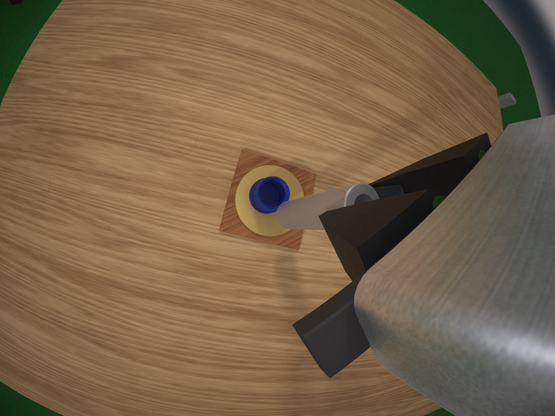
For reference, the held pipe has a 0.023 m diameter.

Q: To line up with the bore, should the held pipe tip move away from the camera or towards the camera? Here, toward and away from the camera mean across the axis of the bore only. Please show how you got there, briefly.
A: Leading end at [289, 214], bore at [273, 193]
Gap along the axis ≈ 15.6 mm
Pushed straight in, it lands at [283, 215]
Its miss has a component of 6.2 px away from the camera
Scale that way ≈ 1.1 px/mm
Offset = 6.2 / 1.1 = 5.6 mm
Answer: Towards

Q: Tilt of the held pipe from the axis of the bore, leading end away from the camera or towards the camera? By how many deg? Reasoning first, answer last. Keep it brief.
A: Leading end at [289, 214]
50 mm back along its center line: [318, 211]
If it were straight, that would be at [315, 213]
The difference has a component of 3.5 px away from the camera
At about 1.43 px/mm, that's 3.5 / 1.43 = 2.4 mm
Its rear end leans asin(2.4 / 50) = 3° that way, so its leading end points towards the camera
Answer: Towards, 3 degrees

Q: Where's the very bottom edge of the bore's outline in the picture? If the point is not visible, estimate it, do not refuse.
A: [275, 206]

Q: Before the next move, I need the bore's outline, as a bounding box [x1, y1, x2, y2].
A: [260, 180, 285, 206]

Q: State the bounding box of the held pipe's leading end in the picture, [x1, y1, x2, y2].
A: [276, 201, 302, 228]

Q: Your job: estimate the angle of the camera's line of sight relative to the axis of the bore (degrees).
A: 16 degrees

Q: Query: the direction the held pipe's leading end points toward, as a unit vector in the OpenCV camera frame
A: [-0.32, 0.06, 0.95]
